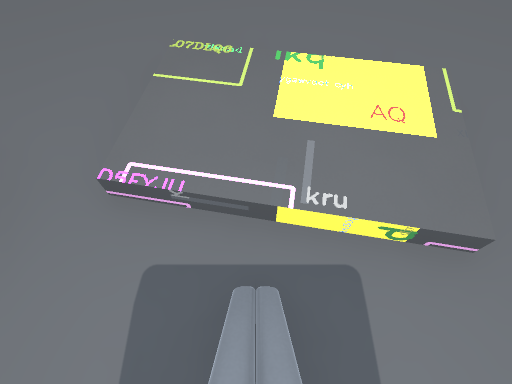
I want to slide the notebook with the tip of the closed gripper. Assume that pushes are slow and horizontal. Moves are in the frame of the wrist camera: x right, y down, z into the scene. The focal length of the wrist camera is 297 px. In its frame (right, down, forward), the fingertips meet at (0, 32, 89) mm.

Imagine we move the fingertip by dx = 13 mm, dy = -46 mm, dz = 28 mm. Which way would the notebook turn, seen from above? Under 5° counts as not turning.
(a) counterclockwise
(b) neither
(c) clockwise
b

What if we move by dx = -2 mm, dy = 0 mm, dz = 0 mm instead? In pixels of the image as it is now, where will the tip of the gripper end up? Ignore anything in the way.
(247, 297)
